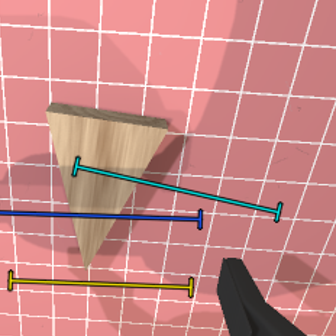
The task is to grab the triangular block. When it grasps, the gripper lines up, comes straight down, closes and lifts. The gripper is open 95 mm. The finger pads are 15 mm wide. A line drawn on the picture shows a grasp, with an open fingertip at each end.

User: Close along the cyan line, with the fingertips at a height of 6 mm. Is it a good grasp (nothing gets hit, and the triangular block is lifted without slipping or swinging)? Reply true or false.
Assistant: false
